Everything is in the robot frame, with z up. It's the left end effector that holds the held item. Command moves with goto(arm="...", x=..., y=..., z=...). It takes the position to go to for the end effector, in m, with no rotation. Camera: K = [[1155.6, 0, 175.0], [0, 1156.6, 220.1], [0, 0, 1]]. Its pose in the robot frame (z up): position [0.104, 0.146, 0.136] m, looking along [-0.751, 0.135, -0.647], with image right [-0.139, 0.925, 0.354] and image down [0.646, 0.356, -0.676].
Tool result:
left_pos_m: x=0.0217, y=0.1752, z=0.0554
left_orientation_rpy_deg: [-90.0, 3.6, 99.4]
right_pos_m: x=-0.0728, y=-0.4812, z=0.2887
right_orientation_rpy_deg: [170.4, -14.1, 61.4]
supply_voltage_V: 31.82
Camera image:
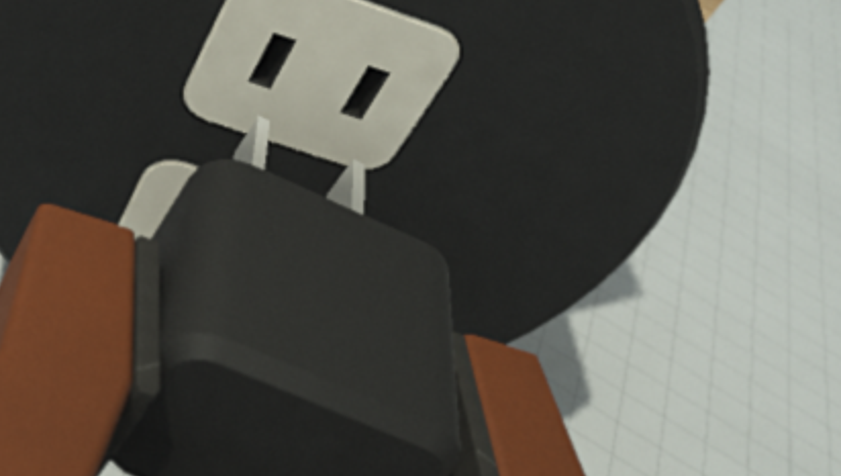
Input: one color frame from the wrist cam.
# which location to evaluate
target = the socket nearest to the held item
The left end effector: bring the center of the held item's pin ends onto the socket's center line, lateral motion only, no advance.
goto(arm="left", x=0.0216, y=0.1760, z=0.0604)
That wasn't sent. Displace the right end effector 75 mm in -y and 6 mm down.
goto(arm="right", x=-0.0728, y=-0.5562, z=0.2827)
